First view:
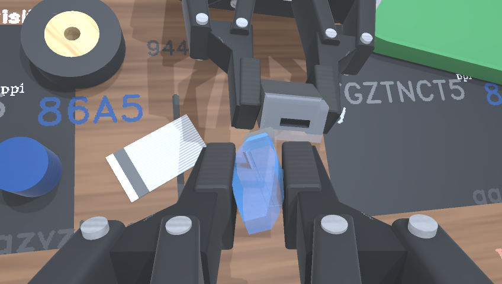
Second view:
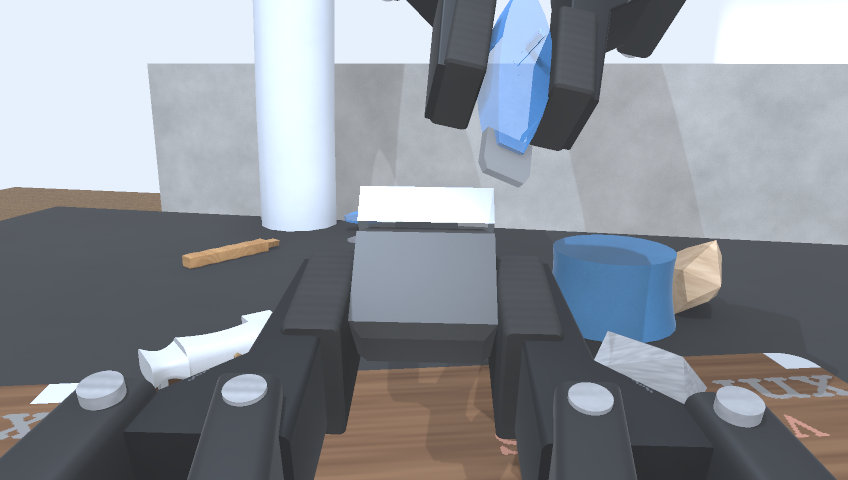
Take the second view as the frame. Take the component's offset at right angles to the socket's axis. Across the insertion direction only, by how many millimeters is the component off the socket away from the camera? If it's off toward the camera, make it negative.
+1 mm

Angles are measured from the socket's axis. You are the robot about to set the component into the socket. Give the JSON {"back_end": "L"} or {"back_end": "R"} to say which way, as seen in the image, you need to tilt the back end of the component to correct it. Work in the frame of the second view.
{"back_end": "L"}

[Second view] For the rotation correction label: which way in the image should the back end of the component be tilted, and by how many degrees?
Left, 7°

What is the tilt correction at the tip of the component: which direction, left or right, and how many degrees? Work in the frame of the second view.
Right, 7°

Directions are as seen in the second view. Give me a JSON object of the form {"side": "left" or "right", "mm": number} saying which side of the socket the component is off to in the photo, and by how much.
{"side": "right", "mm": 13}

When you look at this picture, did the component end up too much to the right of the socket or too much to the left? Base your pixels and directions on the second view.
right
